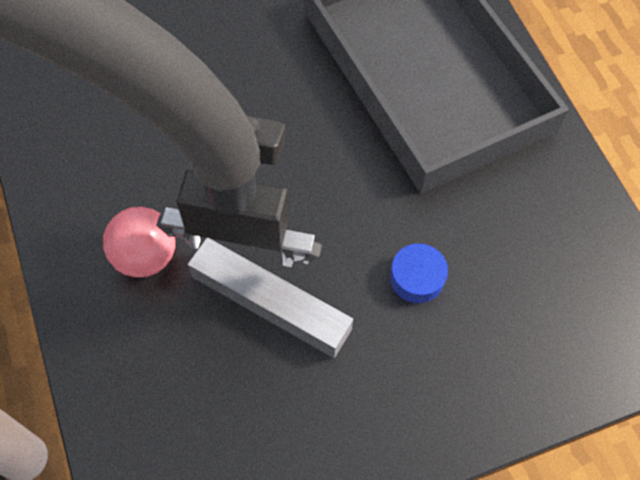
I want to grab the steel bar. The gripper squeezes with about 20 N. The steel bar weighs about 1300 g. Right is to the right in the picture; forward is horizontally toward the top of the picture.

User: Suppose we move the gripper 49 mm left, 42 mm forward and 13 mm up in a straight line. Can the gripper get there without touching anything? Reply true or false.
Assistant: true
